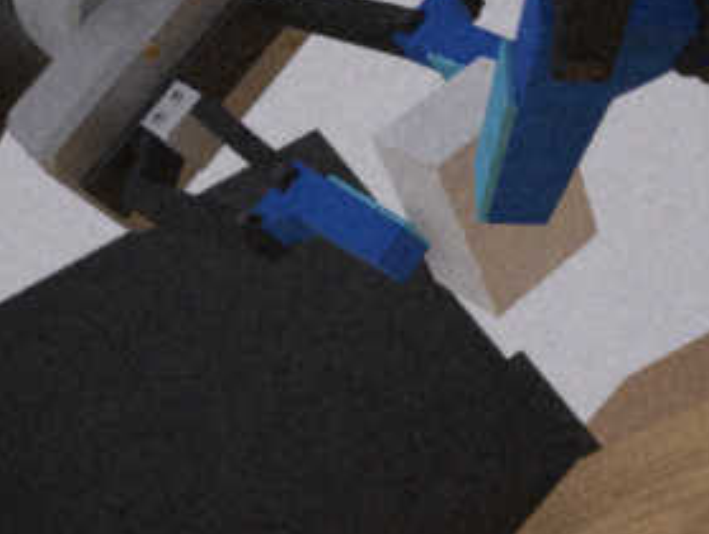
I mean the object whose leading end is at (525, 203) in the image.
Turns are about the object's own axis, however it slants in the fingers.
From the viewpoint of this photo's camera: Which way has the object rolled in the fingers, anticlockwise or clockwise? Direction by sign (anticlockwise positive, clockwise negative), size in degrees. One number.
-18

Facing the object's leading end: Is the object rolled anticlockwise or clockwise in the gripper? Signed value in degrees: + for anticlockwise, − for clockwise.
-18

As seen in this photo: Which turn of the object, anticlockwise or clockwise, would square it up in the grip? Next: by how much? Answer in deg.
Anticlockwise, 18°
